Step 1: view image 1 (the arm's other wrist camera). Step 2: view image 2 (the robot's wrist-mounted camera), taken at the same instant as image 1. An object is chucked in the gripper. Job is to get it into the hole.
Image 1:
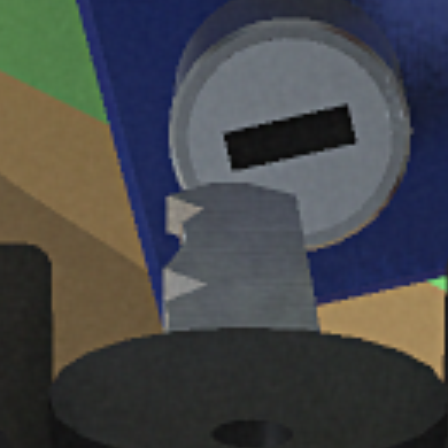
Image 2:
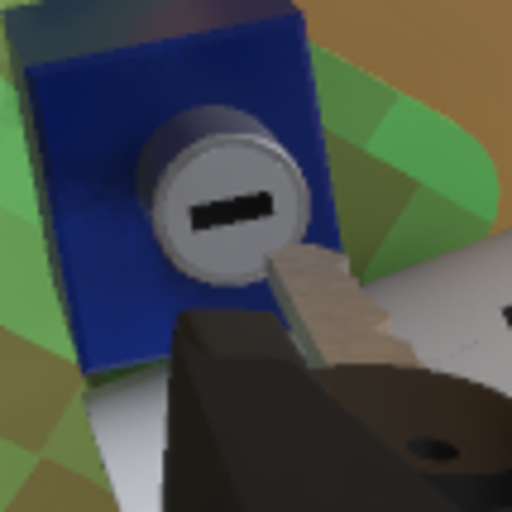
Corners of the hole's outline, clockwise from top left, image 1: [222, 132], [347, 103], [357, 143], [232, 171]
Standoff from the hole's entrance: 15 mm
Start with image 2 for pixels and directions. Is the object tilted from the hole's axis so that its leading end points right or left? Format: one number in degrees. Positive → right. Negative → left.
2
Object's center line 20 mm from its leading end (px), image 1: [236, 293]
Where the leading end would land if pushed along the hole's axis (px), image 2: [269, 209]
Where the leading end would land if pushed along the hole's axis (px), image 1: [231, 141]
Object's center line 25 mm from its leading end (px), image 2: [360, 352]
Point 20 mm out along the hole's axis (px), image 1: [292, 217]
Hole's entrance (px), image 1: [289, 137]
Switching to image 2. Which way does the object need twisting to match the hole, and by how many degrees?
Counterclockwise, 14°
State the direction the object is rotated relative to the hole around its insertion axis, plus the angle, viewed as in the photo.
clockwise, 14°
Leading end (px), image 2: [302, 256]
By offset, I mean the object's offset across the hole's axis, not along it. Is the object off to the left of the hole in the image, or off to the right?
It's off to the right.
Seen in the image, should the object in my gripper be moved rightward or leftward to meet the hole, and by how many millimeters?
Leftward, 4 mm
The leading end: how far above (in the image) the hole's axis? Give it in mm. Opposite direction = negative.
0
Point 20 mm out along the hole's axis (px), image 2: [272, 274]
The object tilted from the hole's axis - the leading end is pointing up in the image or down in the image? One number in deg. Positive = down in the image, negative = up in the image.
0
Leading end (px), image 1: [228, 200]
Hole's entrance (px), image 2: [231, 211]
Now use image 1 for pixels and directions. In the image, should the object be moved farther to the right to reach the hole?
Yes
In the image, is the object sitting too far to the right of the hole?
No
